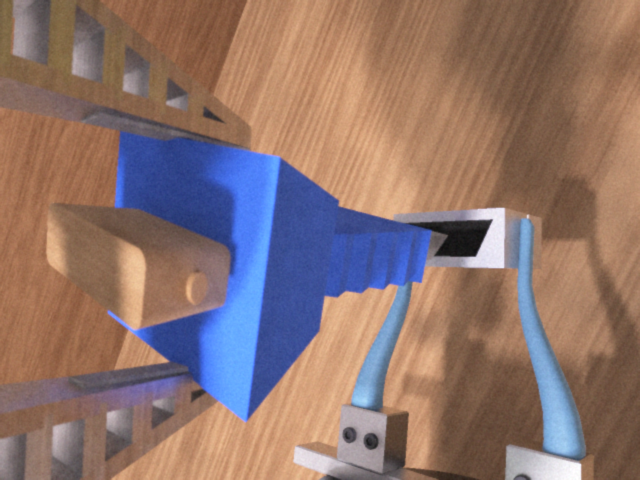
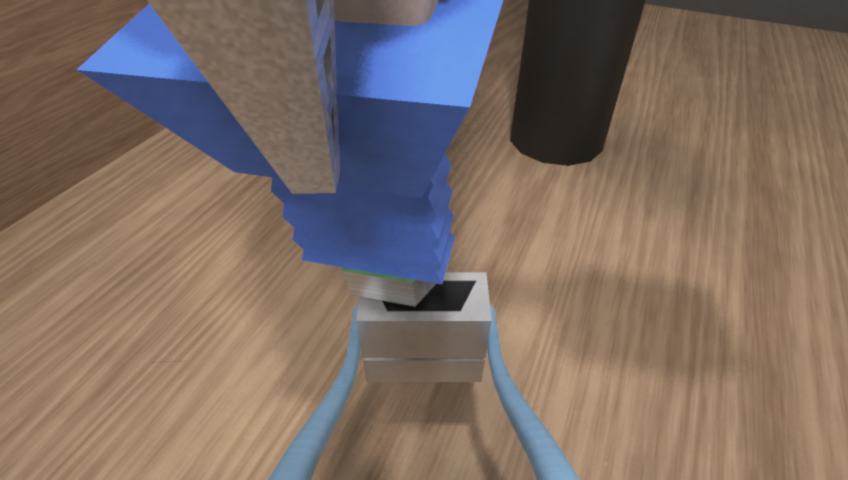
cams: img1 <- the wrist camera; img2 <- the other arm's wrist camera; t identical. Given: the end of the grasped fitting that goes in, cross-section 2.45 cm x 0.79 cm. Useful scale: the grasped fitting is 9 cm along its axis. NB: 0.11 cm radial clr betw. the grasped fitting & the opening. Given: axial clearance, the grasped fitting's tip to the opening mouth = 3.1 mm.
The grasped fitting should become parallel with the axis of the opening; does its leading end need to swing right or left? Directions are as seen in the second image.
Left
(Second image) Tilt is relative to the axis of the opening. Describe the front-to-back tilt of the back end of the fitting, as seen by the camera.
Leaning toward the camera
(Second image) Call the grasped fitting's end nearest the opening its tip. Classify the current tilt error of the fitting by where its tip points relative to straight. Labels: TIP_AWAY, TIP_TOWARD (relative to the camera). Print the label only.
TIP_AWAY
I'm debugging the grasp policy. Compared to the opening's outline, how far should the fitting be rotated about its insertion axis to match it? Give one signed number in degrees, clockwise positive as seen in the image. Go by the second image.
-14°
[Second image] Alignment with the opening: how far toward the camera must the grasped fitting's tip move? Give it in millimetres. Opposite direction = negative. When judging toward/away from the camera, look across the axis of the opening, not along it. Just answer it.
+0.5
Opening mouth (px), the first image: [444, 238]
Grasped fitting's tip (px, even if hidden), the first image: [410, 238]
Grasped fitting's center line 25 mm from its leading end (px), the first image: [353, 242]
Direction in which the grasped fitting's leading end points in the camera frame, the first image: [0.70, -0.04, 0.71]
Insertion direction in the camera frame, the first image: [0.64, 0.05, 0.76]
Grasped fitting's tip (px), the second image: [388, 288]
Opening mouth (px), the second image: [423, 295]
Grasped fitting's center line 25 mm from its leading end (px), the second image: [373, 225]
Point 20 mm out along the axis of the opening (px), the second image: [423, 243]
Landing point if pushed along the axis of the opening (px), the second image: [388, 295]
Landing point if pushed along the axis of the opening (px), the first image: [415, 239]
